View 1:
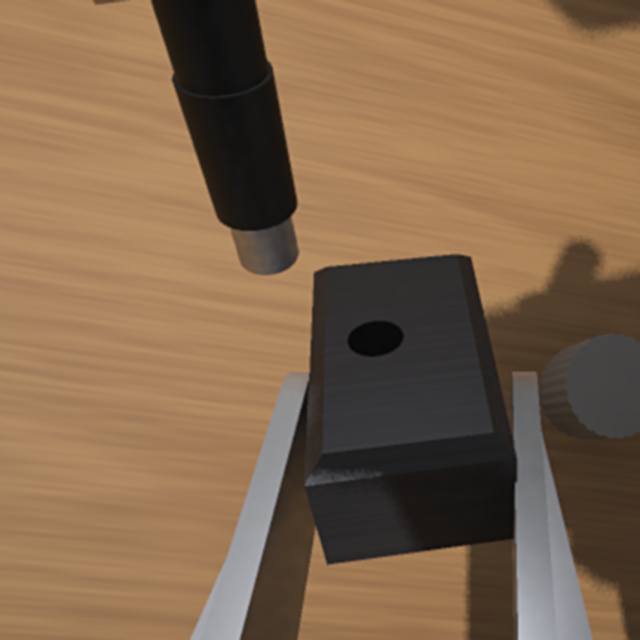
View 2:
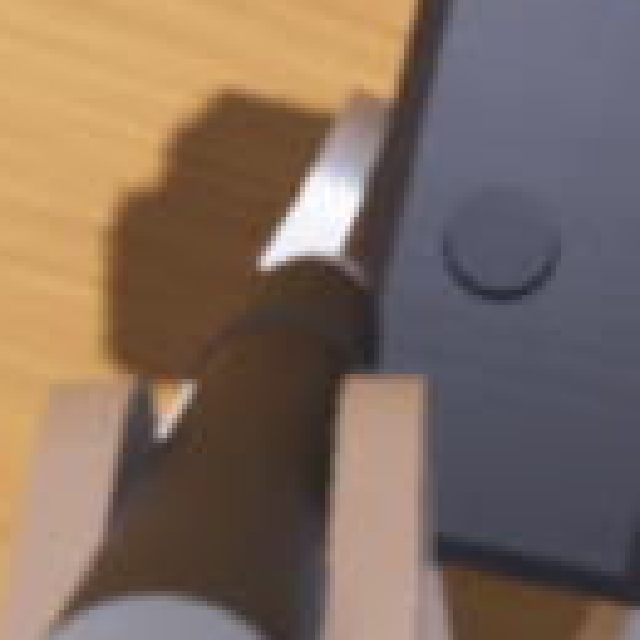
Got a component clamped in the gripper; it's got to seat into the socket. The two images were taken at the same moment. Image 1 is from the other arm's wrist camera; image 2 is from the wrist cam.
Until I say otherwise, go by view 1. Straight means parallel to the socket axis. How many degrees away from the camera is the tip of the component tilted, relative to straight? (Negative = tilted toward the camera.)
6°

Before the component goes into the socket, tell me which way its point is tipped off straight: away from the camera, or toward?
Away

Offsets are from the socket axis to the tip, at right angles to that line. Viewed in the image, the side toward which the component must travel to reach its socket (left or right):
Right

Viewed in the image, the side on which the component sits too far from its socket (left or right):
Left

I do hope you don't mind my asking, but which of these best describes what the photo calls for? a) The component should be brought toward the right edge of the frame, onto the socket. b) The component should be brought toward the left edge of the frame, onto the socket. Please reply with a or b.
a

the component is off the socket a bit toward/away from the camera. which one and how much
toward, 2.7 mm
